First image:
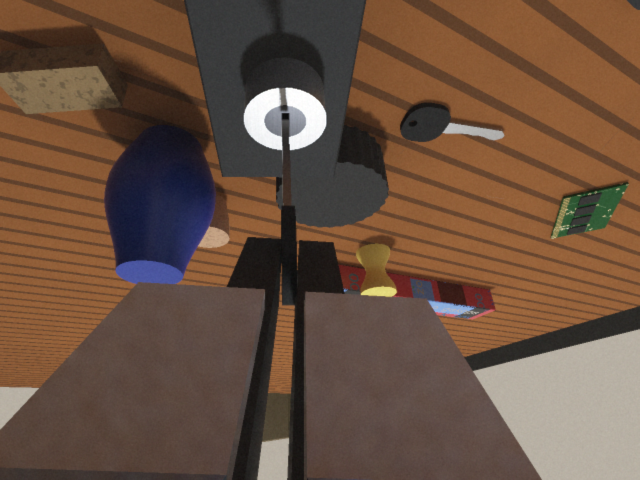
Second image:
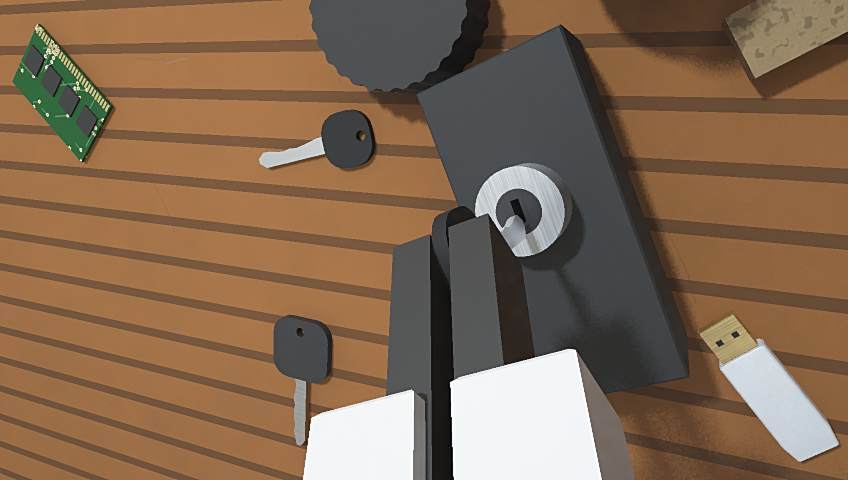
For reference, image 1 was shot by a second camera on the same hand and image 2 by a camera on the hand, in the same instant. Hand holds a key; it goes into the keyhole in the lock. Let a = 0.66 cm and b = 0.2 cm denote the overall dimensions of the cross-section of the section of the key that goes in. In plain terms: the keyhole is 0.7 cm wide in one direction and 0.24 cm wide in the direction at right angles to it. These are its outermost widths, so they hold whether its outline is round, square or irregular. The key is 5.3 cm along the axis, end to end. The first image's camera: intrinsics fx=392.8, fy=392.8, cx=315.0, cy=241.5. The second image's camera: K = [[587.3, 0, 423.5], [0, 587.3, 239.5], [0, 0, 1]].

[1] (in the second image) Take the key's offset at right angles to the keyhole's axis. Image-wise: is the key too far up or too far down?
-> Too far down

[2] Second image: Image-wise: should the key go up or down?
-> Up

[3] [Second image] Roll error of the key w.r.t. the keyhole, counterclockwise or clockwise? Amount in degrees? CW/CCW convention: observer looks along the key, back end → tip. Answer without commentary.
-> Clockwise, 1 degree

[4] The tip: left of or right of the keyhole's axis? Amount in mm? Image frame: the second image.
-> Right, 1.4 mm

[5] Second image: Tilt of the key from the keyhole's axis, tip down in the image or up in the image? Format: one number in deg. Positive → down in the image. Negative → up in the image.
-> 0

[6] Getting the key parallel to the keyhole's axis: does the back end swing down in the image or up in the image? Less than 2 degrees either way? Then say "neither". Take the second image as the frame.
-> neither
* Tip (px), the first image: (285, 122)
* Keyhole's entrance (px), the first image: (285, 121)
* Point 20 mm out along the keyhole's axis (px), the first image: (286, 175)
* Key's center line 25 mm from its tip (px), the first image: (286, 193)
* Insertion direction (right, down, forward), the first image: [-0.05, -0.88, 0.48]
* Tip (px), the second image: (520, 225)
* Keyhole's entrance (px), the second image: (518, 212)
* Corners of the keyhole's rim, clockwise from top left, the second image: (509, 201), (518, 198), (527, 222), (518, 225)
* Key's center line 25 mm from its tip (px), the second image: (493, 243)
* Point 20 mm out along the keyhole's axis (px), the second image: (498, 223)
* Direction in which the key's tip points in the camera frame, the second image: [0.39, -0.19, 0.90]
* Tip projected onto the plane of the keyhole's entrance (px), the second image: (523, 223)
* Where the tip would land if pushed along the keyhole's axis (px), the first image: (284, 113)

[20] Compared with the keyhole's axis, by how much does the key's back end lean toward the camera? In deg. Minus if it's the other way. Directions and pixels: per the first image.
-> 0

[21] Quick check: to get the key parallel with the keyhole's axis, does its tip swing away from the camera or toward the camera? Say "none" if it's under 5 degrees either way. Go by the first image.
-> none
